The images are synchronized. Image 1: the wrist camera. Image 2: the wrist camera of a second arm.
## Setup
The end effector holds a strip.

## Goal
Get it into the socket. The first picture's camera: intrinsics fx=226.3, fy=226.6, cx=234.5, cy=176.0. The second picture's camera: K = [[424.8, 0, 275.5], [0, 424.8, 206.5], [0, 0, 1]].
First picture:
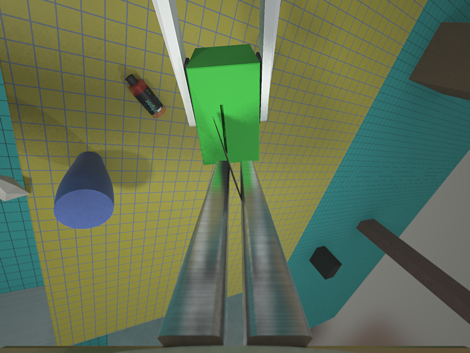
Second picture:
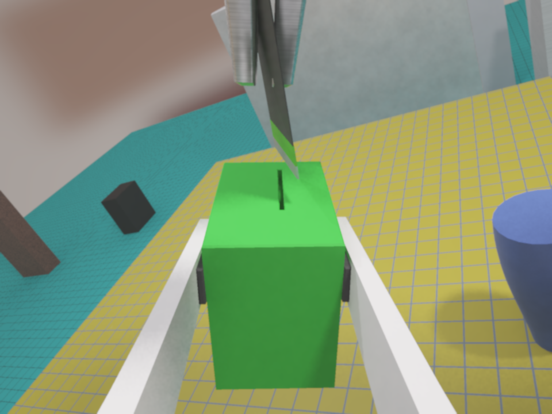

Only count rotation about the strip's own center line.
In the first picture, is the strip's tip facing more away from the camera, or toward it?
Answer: Away
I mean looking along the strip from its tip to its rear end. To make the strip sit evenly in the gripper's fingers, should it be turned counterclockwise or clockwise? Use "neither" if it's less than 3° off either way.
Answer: Counterclockwise
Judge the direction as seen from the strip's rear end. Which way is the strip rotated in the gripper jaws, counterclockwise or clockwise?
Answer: Counterclockwise
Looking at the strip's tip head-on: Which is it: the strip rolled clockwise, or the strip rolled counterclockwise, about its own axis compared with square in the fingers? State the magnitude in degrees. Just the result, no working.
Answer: Clockwise, 15.5°
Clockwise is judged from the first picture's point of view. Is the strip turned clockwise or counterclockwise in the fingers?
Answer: Counterclockwise
